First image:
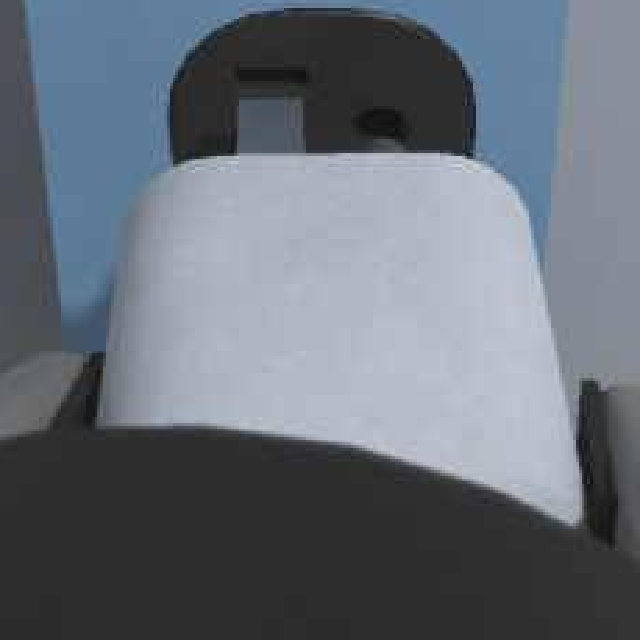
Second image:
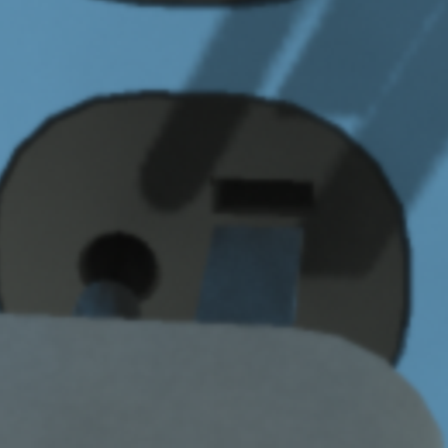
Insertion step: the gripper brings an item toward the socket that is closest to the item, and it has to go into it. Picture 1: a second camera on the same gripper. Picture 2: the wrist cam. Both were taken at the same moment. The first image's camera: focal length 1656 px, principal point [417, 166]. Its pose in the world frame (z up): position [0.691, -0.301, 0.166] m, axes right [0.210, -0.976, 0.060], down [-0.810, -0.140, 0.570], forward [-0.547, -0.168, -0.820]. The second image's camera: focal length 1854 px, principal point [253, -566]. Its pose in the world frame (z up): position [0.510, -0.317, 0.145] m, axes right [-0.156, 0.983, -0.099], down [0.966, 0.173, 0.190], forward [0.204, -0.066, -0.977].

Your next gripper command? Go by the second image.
It's lined up and straight, so guide it straight in.
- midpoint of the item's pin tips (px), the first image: [323, 155]
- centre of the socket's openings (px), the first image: [322, 133]
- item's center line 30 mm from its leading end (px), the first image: [330, 351]
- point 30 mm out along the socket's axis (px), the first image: [327, 320]
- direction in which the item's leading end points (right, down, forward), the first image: [-0.07, -0.57, 0.82]
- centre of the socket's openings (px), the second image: [198, 271]
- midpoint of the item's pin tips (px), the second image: [190, 309]
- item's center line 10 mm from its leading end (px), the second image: [169, 407]
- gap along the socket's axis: 4 mm
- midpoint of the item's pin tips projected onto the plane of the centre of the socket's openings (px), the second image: [198, 272]
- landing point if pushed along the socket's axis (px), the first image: [323, 132]
